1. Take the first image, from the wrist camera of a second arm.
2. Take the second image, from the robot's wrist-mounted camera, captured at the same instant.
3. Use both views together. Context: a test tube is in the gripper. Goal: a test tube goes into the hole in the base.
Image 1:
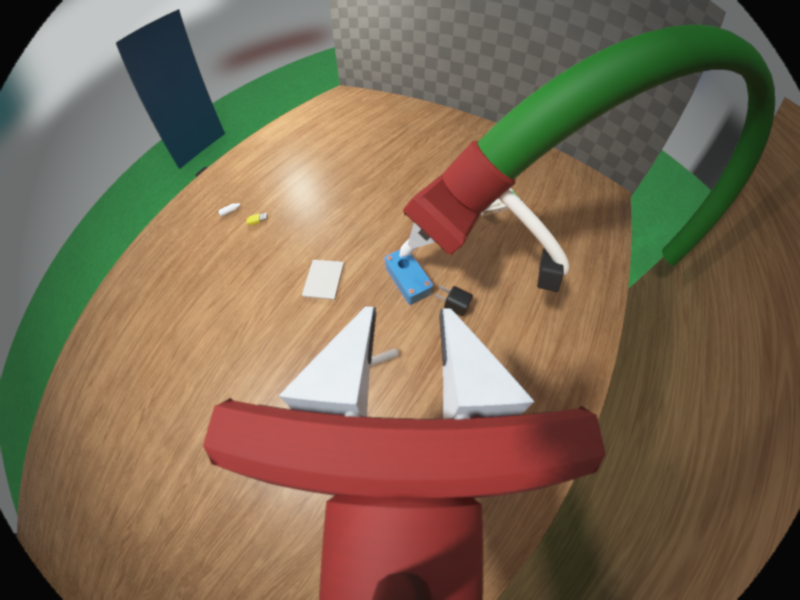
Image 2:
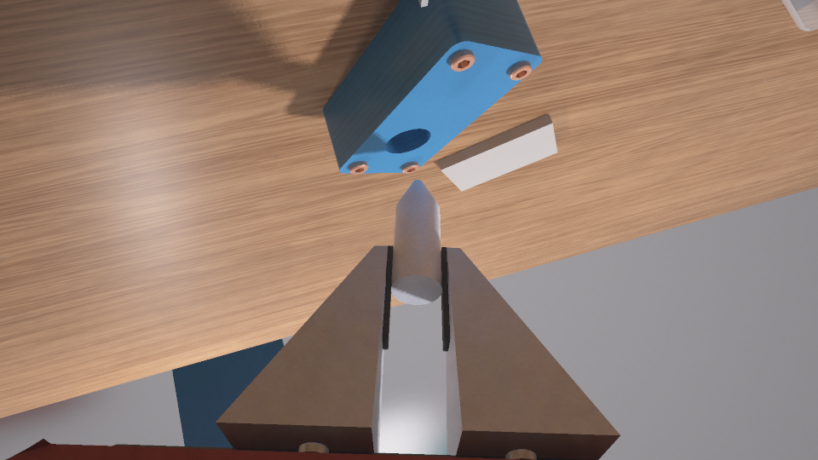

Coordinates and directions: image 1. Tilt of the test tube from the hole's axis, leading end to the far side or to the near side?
near side

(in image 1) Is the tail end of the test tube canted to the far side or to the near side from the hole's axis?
far side

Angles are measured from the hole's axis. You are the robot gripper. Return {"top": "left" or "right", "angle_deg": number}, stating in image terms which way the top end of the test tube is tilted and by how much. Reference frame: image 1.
{"top": "right", "angle_deg": 32}

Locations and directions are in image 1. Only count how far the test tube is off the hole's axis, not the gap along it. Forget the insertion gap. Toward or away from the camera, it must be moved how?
Toward the camera
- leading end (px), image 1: [400, 255]
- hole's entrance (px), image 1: [403, 263]
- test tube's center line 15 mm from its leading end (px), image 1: [407, 248]
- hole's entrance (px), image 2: [408, 141]
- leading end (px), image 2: [417, 183]
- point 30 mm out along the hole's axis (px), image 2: [437, 230]
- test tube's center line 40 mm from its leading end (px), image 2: [416, 287]
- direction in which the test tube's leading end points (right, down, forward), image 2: [0.03, -0.74, 0.67]
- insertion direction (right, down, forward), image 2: [-0.28, -0.92, 0.26]
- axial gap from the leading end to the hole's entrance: 12.7 mm
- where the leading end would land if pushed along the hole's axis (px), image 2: [406, 147]
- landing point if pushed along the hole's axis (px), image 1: [400, 262]

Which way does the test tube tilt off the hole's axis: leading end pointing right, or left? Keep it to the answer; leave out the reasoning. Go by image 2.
right

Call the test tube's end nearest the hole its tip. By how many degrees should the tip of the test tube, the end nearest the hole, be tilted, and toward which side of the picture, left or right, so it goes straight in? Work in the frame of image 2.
12° to the left
